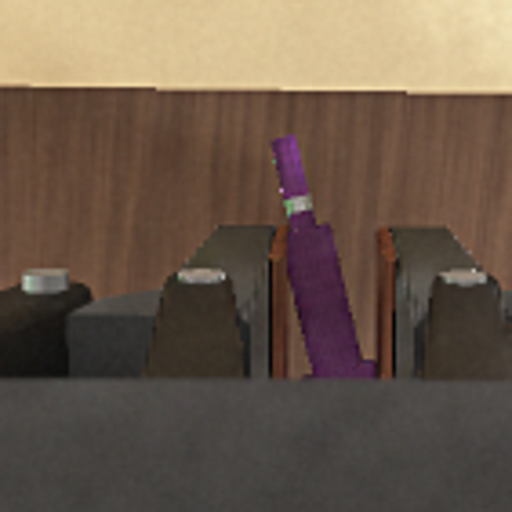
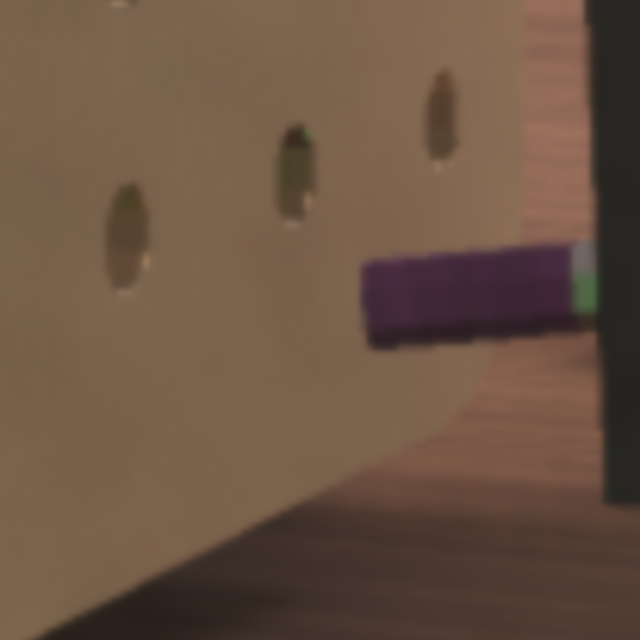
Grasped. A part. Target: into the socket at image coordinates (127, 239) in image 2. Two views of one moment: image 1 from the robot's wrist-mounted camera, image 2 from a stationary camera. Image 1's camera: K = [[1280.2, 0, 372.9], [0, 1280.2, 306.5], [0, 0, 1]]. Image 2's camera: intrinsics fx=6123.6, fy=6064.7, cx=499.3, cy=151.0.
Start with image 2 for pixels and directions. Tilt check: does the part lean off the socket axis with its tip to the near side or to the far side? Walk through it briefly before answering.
If it were straight, the part would be seen about 68° from end-on
It's seen about 81° from end-on
Its rear end leans 81 - 68 = 13° to the far side, so its tip points to the near side
So: near side
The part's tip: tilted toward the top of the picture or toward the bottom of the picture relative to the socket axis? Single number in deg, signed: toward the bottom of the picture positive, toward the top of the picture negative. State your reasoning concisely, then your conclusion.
Tip at (368, 305)
10 mm back along its center line: (623, 283)
If it were straight, that would be at (611, 320)
The difference has a component of 37.8 px toward the top of the picture
At about 25.82 px/mm, that's 37.8 / 25.82 = 1.5 mm
Its rear end leans asin(1.5 / 10) = 9° that way, so its tip points toward the bottom of the picture
So: 9
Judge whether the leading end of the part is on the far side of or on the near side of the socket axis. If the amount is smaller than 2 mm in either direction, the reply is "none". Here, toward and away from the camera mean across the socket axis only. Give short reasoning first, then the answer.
Image 2: tip at (368, 305), socket at (127, 239)
Image 1: tip at (282, 137), socket at (251, 75)
Let g be the gap along the axis, d the offset away from image 2's camera, and s the offset downward in image 2
s ≈ 2.0 mm
In image 2 it looks 9.4 mm out along the axis: 0.91 g + 0.4 d = 9.4
In image 1 it looks 4.1 mm across the axis (right is positive): 0.98 d - 0.19 s = 4.1
Solving: g = 8.3 mm, d = 4.6 mm
So: far side
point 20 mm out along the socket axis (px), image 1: (251, 225)
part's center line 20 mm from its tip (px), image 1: (316, 280)
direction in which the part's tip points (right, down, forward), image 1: [-0.23, -0.97, -0.12]
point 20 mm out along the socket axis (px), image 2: (616, 269)
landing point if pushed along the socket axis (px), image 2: (171, 292)
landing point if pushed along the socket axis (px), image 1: (282, 75)
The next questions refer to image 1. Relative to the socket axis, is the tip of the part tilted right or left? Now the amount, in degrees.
left, 14°
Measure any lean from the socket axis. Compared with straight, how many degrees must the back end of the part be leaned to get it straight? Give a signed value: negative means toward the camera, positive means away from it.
+6°
